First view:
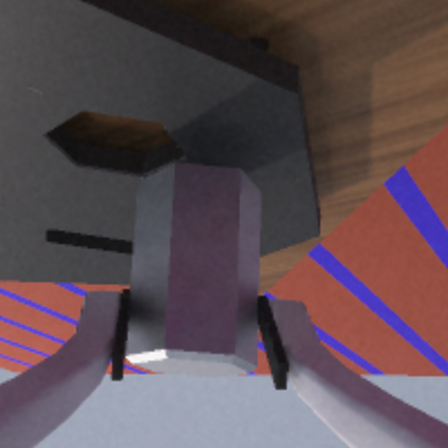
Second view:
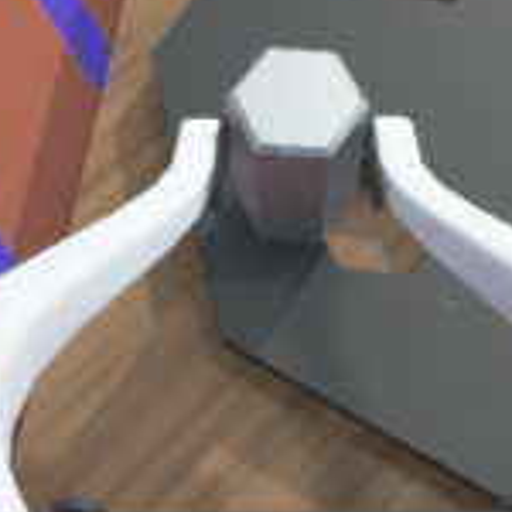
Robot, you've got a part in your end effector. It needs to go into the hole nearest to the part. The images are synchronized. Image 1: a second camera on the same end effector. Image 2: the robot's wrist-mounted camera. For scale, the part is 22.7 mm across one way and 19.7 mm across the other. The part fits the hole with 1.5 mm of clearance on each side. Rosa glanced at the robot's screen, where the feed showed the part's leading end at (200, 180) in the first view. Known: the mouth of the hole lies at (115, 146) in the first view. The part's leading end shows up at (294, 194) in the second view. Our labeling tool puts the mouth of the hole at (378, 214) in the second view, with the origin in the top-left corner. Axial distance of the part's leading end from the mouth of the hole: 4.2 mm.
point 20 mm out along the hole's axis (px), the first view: (101, 248)
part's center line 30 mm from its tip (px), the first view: (192, 342)
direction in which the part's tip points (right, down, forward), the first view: [0.07, -0.94, 0.32]
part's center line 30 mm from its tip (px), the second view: (296, 111)
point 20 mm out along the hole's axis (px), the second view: (392, 168)
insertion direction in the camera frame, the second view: [-0.07, 0.46, 0.88]
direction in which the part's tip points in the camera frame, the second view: [-0.02, 0.49, 0.87]
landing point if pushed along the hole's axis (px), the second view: (293, 203)
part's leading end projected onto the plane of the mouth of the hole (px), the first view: (202, 160)
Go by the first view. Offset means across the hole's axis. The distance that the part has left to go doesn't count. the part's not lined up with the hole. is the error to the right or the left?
to the right
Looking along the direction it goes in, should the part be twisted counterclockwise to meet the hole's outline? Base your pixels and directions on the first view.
No.
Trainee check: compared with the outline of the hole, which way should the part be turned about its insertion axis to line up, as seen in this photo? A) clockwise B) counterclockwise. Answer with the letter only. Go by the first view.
A
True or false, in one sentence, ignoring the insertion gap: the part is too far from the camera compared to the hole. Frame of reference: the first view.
True, it is too far from the camera.
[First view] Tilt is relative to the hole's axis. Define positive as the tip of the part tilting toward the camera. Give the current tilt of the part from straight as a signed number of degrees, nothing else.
2
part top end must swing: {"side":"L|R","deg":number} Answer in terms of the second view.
{"side":"R","deg":3}
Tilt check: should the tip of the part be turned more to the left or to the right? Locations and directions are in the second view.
left
